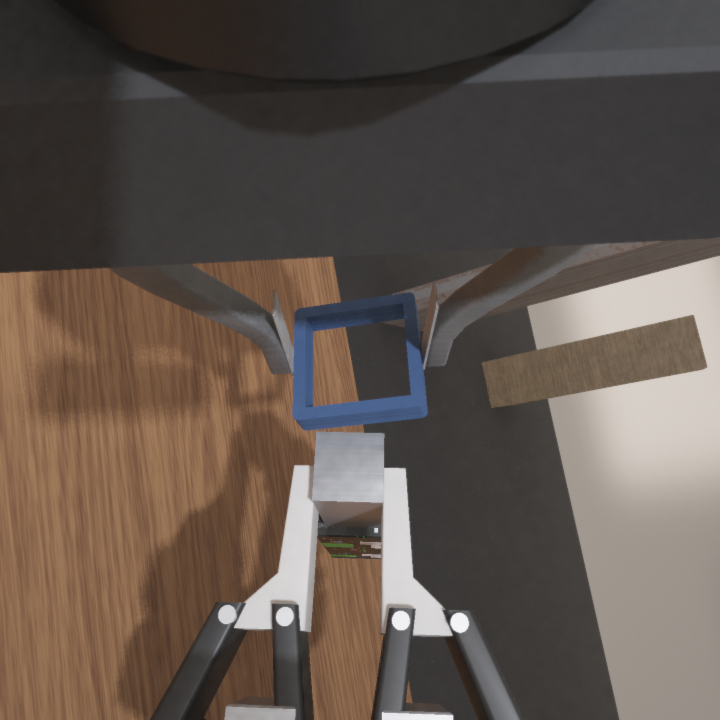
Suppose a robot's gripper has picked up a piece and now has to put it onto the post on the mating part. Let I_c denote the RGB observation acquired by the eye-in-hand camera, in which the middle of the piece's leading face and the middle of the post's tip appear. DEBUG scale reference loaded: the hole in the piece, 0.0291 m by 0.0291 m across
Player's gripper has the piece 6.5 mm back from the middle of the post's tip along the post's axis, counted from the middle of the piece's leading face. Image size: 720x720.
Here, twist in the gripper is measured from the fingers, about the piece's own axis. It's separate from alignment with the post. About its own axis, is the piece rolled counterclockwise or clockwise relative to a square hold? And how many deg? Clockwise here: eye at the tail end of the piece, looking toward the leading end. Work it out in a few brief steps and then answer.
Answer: Across its leading end, its midline runs from (302, 374) to (422, 359)
Square in the fingers, that would run from (302, 375) to (422, 359)
So it's rolled about 0°
Answer: 0°
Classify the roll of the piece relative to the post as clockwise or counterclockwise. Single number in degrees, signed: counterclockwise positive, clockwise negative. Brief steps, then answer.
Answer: Across its leading end, its midline runs from (302, 374) to (422, 359)
Matched to the post, that would run from (302, 370) to (422, 363)
So it's rolled about 5° counterclockwise
Answer: 5
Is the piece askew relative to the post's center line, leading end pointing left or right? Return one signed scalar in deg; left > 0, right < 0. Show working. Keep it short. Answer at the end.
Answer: Leading end at (361, 367)
10 mm back along its center line: (354, 351)
If it were straight, that would be at (360, 353)
The difference has a component of 6.4 px left
At about 3.6 px/mm, that's 6.4 / 3.6 = 1.8 mm
Its tail end leans asin(1.8 / 10) = 10° that way, so its leading end points right
Answer: -10
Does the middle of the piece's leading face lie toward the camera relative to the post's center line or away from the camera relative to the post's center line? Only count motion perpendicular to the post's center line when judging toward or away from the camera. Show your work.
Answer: Leading end at (361, 367), post at (348, 466)
Gap along the axis ≈ 6.5 mm
Pushed straight on, it lands at (361, 375)
Its miss has a component of 89.3 px away from the camera
Scale that way ≈ 3.26 px/mm
Offset = 89.3 / 3.26 = 27.4 mm
Answer: Away
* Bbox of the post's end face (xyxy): [311, 431, 384, 502]
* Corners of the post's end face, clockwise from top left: (316, 431), (384, 433), (383, 502), (311, 500)
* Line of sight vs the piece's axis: 29°
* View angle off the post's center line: 13°
